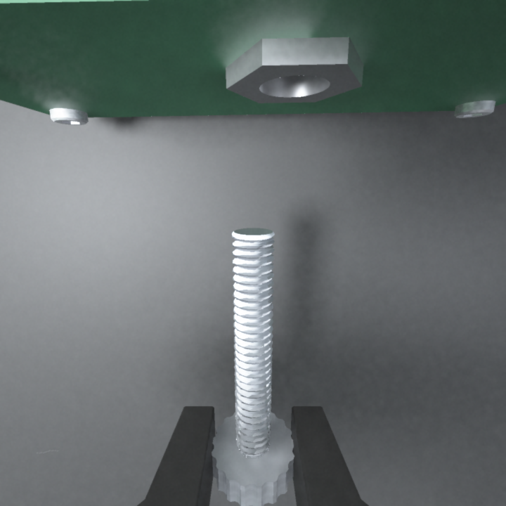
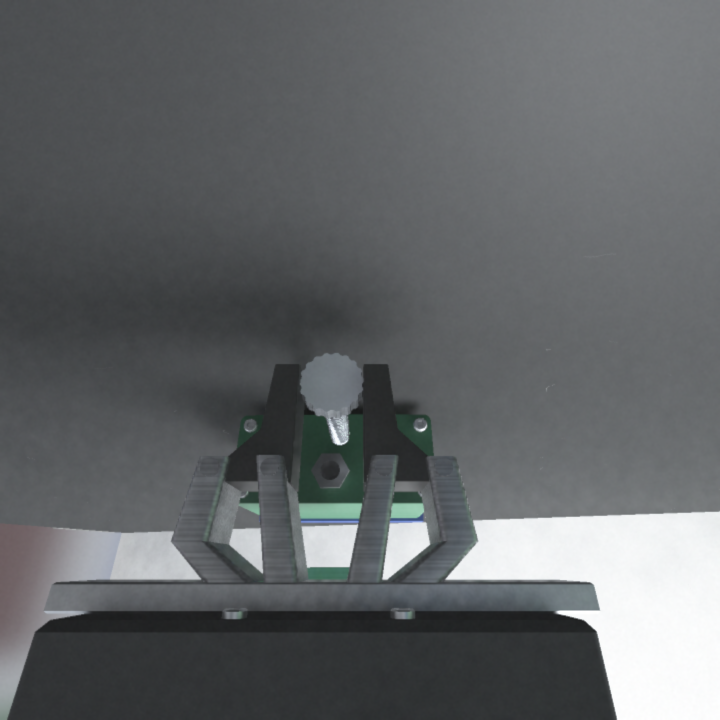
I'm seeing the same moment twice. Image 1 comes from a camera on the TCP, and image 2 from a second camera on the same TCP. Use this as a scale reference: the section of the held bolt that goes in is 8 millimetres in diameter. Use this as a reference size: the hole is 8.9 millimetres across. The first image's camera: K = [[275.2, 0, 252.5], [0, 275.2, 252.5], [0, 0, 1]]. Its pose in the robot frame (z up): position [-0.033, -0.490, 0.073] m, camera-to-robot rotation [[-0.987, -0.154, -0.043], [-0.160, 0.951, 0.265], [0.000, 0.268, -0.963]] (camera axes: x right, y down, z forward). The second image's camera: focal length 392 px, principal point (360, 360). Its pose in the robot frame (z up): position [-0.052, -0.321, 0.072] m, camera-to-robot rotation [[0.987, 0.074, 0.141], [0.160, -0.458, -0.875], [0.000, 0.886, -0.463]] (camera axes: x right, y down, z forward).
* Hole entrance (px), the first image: (294, 87)
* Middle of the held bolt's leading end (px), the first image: (253, 231)
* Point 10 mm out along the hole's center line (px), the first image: (292, 169)
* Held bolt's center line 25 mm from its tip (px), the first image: (253, 350)
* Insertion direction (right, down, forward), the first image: [-0.02, -0.96, -0.27]
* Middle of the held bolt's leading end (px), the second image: (340, 435)
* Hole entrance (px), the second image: (330, 470)
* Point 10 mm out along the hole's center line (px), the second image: (328, 465)
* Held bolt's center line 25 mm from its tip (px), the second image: (336, 415)
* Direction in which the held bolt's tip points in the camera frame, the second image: [0.00, 0.46, 0.89]
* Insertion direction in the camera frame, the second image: [0.02, 0.46, 0.89]
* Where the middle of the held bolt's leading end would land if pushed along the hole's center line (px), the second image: (342, 448)
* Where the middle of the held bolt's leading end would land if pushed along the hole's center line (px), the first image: (251, 106)
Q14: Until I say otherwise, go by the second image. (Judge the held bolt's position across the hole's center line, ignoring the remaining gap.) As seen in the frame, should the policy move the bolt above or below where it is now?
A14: Below
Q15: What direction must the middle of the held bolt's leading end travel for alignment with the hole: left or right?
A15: Left
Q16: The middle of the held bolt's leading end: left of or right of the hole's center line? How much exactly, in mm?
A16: 5.6 mm right
